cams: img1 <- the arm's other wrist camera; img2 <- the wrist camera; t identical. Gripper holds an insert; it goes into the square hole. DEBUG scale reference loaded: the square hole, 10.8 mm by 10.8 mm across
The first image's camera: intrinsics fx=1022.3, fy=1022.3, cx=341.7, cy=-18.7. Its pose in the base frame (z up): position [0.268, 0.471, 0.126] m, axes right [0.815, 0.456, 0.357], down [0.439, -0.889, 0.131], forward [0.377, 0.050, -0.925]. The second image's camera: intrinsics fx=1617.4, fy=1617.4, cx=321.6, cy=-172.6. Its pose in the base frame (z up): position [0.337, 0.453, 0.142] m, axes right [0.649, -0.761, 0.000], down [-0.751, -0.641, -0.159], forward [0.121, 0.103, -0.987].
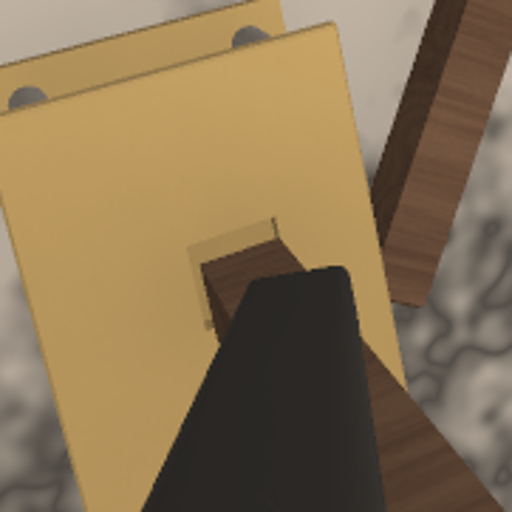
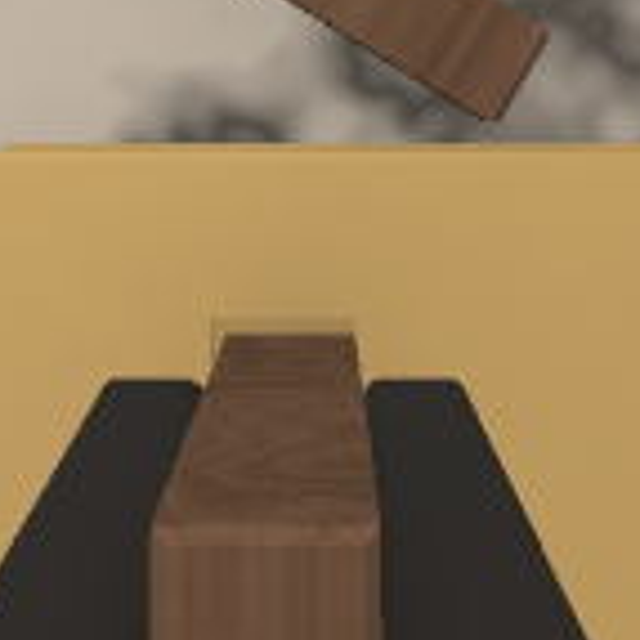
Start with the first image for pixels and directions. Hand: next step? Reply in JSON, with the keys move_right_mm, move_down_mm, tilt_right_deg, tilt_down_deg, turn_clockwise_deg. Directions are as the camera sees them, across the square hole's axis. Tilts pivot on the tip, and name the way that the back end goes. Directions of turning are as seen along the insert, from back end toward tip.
{"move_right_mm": 0.0, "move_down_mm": -0.5, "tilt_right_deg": 0, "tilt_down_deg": 0, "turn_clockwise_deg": 0}
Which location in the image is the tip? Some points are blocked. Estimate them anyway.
(246, 285)
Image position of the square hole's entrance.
(240, 273)
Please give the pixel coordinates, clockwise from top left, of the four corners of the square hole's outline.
(186, 246), (275, 216), (292, 299), (206, 330)
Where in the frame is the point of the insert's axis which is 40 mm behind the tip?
(383, 492)
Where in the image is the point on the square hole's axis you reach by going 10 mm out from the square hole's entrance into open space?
(265, 309)
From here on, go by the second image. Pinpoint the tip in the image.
(290, 398)
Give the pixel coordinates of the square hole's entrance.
(284, 391)
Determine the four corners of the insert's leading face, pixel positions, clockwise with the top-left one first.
(235, 341), (346, 341), (346, 456), (234, 456)
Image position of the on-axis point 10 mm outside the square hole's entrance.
(281, 418)
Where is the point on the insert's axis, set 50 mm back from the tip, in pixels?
(268, 620)
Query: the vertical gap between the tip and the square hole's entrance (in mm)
2.5 mm
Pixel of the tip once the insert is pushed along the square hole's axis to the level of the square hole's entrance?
(291, 392)
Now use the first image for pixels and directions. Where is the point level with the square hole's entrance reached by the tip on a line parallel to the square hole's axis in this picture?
(240, 277)
